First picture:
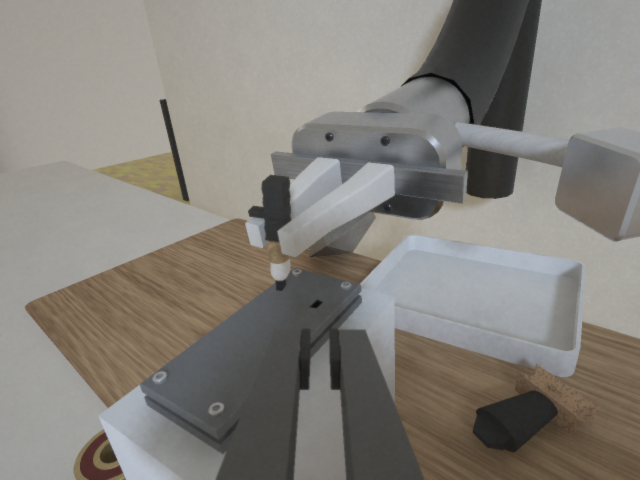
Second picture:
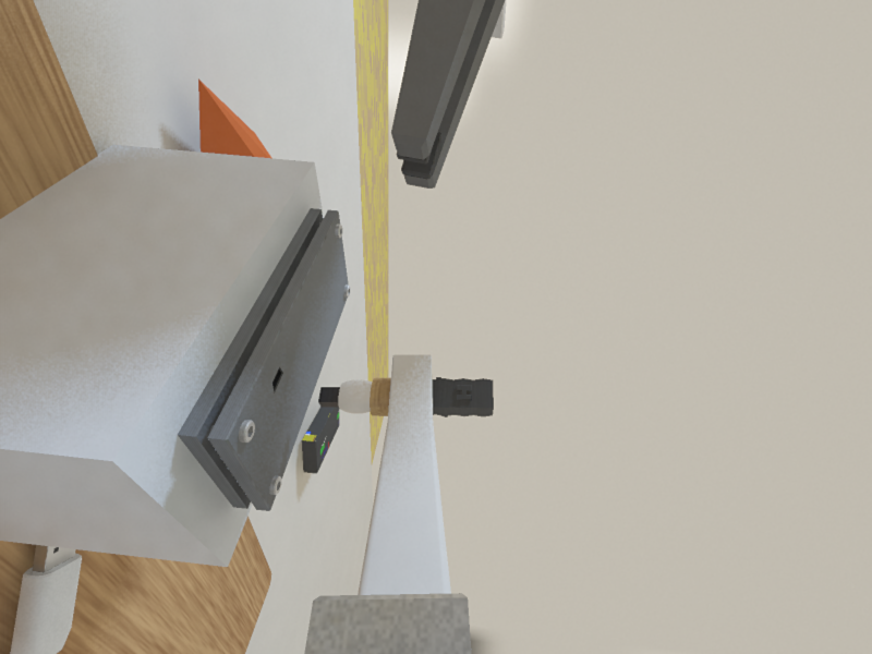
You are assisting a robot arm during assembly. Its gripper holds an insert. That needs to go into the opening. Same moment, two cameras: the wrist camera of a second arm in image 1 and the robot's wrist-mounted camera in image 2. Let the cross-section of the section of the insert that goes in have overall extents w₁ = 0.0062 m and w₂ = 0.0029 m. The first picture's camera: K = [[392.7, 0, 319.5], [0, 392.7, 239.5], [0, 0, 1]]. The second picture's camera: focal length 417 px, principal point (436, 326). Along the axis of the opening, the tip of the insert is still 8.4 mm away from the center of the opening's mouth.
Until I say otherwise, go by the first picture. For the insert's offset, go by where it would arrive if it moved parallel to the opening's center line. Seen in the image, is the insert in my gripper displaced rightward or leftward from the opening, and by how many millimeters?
Leftward, 15 mm

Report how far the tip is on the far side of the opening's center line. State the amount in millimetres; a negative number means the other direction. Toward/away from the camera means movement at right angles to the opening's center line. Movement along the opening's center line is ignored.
5
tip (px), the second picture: (320, 395)
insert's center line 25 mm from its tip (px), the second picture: (398, 396)
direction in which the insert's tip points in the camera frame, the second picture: [-1.00, 0.00, 0.10]

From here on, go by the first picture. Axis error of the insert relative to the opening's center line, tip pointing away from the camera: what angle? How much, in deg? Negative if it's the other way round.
5.5

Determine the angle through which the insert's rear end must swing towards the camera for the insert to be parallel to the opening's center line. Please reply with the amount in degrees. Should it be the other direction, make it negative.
-5.5
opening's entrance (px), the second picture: (277, 378)
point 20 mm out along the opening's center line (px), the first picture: (312, 266)
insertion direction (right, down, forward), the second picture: [-0.99, -0.10, 0.03]
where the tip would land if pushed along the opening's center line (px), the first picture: (283, 302)

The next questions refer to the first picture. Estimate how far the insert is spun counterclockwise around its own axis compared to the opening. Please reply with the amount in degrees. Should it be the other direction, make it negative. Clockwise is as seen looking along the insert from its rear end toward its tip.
16.9

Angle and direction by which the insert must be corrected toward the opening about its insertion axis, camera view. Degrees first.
16.9° clockwise
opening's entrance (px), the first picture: (316, 304)
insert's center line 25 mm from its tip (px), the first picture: (279, 241)
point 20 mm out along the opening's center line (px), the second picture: (347, 386)
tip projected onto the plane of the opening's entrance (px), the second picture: (294, 393)
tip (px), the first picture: (281, 287)

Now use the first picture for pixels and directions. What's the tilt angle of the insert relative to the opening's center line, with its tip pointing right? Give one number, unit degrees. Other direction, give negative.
-4.3

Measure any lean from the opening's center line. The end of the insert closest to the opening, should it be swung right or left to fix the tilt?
It should be swung right.
